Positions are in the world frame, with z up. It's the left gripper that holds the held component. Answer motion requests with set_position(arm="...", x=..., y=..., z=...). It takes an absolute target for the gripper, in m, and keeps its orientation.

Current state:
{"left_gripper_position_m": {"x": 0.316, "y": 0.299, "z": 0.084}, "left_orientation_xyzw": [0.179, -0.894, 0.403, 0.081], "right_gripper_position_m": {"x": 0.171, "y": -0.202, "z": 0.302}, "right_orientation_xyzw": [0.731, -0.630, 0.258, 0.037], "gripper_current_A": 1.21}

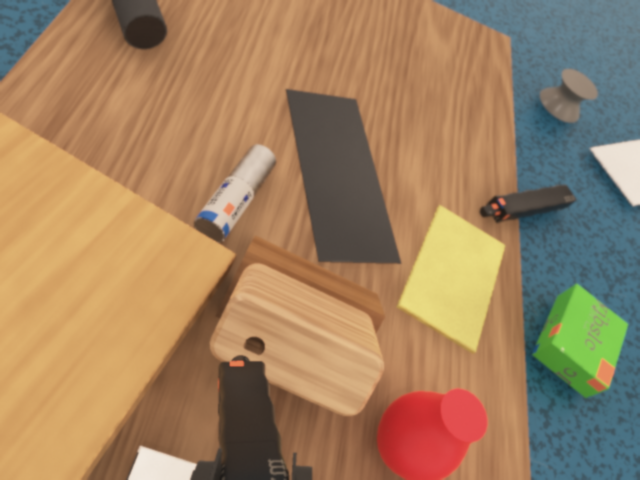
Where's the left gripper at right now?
{"x": 0.316, "y": 0.299, "z": 0.084}
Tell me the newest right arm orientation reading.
[0.731, -0.630, 0.258, 0.037]
